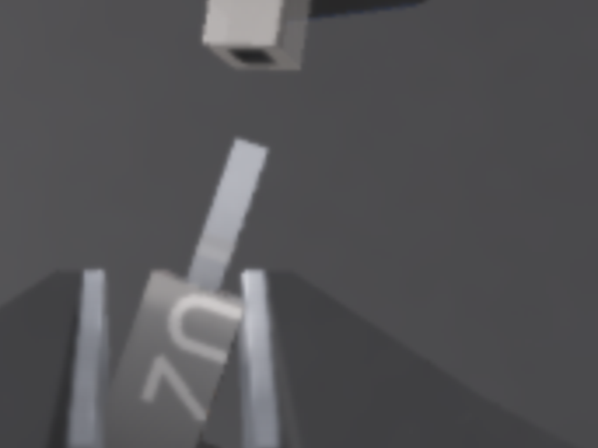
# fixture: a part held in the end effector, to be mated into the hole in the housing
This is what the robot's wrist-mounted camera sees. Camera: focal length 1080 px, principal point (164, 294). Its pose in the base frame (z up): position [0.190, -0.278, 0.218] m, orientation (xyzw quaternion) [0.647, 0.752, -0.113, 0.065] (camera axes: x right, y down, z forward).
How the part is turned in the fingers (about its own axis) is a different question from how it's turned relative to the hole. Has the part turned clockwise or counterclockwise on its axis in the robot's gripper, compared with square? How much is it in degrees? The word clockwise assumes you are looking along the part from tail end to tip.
Unclear from this view: probably between 12 degrees clockwise and 22 degrees counterclockwise. I'd look again from closer, or from another side.
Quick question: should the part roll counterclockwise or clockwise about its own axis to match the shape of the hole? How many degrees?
Can't tell exactly from this view: somewhere between 5 degrees clockwise and 29 degrees counterclockwise. I'd look again from closer, or from another side.
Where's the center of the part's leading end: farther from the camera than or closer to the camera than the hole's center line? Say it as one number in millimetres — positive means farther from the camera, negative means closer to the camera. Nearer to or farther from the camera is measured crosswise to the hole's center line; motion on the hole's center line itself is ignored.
1.5
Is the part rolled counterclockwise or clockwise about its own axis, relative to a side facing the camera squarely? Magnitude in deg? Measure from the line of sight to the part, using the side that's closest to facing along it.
Unclear from this view: probably between 25 degrees clockwise and 9 degrees counterclockwise. A closer look or another angle would help.
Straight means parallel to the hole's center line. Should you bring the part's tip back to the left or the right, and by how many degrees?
The left, 11°
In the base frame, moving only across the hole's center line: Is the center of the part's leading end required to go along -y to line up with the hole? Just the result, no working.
Yes
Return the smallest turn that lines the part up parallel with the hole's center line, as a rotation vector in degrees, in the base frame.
[0, -1, 12]
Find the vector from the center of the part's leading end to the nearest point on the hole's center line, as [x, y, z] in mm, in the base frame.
[0.1, -0.9, 1.7]
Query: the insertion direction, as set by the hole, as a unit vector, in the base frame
[-1.00, 0.00, 0.03]
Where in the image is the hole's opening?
(252, 56)
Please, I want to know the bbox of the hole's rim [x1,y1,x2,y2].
[224, 48, 279, 65]
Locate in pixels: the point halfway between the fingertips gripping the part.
(174, 312)
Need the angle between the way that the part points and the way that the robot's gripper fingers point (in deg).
53
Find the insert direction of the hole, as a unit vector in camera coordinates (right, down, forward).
[0.15, -0.99, 0.02]
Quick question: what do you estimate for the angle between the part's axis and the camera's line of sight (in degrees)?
84
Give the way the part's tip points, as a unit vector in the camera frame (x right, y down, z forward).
[0.33, -0.94, -0.06]
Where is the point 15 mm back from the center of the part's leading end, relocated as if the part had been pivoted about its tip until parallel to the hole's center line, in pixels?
(228, 309)
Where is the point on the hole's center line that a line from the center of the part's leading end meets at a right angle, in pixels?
(240, 141)
